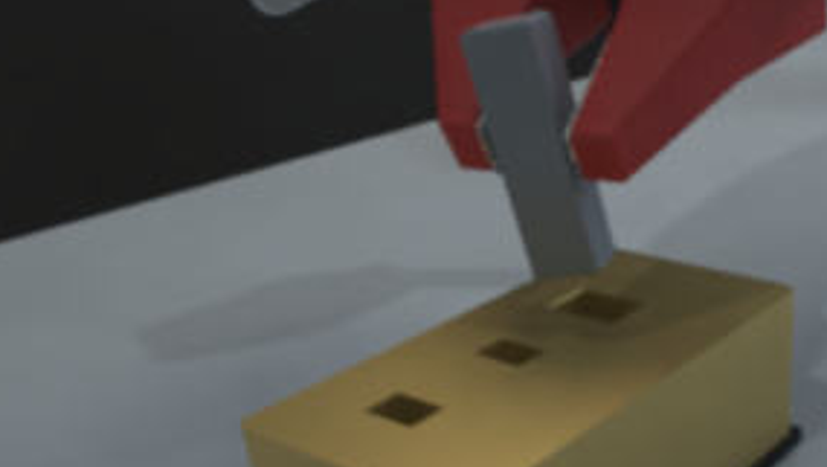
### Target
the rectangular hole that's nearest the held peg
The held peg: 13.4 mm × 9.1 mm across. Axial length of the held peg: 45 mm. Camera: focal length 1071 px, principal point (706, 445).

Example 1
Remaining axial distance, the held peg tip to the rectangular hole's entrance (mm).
9 mm
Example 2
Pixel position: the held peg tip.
(576, 269)
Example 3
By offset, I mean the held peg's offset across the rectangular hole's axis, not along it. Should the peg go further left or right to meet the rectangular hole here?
right
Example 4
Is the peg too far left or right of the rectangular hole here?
left
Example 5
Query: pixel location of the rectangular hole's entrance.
(597, 305)
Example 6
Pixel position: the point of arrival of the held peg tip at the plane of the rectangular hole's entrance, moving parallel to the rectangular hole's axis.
(579, 311)
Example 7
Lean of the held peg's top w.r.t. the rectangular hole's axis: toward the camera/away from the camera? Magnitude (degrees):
away, 3 degrees
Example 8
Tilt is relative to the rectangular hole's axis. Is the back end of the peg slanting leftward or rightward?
It slants leftward.
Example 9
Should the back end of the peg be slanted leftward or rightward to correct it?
It should be slanted rightward.
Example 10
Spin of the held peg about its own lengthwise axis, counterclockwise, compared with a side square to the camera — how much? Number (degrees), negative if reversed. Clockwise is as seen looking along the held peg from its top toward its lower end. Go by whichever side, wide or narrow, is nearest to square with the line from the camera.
-29
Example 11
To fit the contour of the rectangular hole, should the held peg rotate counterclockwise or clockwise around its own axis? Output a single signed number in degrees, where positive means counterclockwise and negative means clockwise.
-15
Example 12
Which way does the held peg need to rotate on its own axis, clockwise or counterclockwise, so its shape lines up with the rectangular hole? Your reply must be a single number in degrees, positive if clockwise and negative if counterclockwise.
15
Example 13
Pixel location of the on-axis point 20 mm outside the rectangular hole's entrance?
(590, 204)
